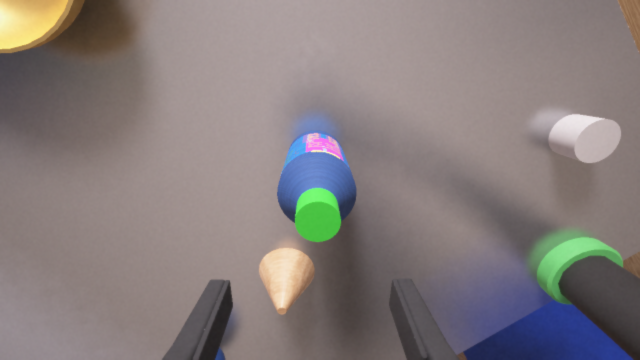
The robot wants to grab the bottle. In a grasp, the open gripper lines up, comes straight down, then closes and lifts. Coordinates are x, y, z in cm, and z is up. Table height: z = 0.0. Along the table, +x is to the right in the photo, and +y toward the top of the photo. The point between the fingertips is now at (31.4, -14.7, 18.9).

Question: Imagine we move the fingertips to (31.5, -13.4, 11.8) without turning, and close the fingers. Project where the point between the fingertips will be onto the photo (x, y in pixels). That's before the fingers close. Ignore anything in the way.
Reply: (313, 196)

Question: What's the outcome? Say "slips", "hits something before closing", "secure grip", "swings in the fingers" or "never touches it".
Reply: secure grip
